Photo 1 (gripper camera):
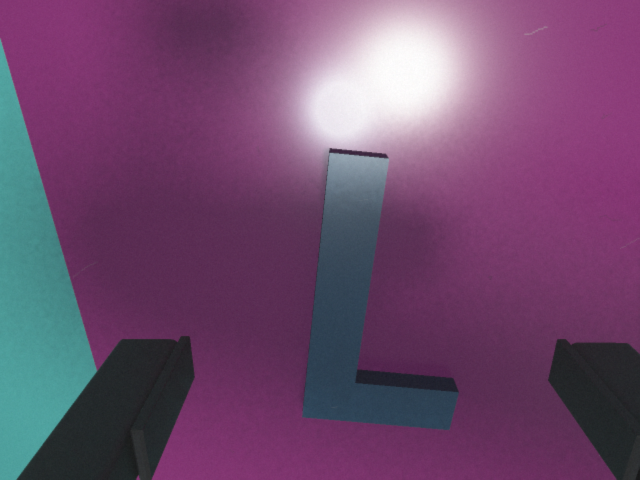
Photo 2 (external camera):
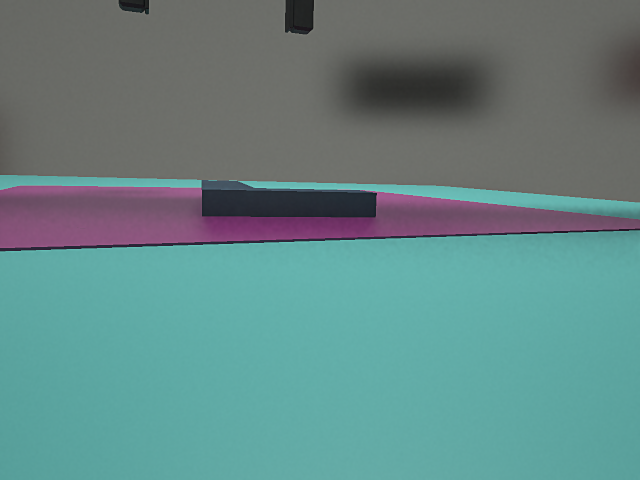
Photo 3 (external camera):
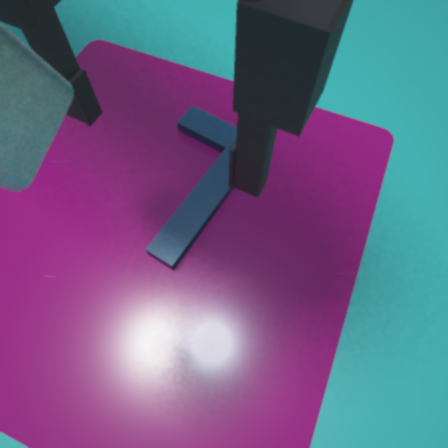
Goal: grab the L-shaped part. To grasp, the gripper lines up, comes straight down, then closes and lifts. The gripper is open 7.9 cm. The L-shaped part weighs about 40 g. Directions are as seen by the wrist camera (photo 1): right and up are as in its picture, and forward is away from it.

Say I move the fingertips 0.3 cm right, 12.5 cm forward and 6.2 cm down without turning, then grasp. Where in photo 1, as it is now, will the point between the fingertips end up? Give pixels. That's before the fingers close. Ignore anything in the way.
(349, 416)

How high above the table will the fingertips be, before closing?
0.9 cm

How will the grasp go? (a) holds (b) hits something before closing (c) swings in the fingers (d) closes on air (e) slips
b

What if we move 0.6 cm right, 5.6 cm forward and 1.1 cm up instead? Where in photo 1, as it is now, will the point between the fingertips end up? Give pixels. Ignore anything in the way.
(369, 283)

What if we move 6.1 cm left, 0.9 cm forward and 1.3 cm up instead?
(114, 294)

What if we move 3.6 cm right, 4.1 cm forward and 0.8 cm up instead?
(472, 296)

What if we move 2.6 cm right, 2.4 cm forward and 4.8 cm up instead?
(458, 159)

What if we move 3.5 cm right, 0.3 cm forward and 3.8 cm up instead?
(523, 186)

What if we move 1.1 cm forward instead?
(366, 345)

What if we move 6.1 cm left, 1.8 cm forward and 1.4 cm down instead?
(129, 393)
